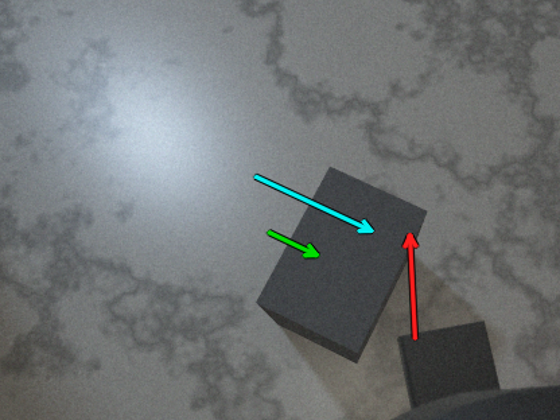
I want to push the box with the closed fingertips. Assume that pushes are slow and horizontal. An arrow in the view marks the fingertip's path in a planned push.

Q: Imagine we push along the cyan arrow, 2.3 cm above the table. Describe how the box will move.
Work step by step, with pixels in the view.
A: The push goes from (256, 176) to (371, 230).
In the view, it goes mostly right.
The center of mass is at (344, 274). Projected to the push's height, it's at (345, 278).
The push's line passes above the center of mass.
Pushing right, above the center of mass, turns it clockwise.
Answer: It slides, and turns clockwise by about 40° (seen from above).
